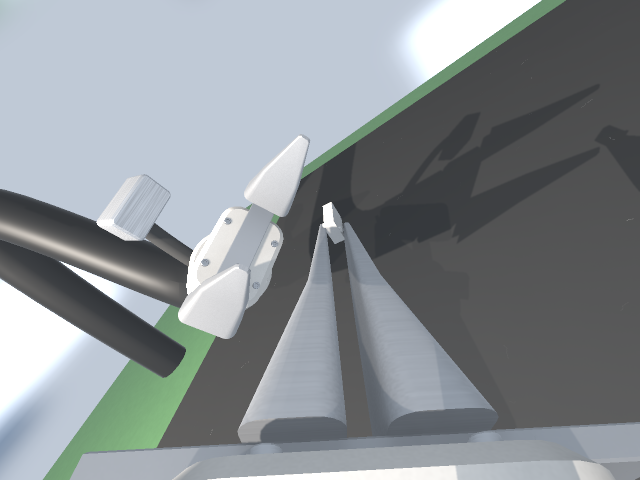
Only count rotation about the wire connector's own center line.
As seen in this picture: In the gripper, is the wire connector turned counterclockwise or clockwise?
counterclockwise
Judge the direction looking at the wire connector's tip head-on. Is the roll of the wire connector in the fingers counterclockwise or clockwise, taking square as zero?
clockwise
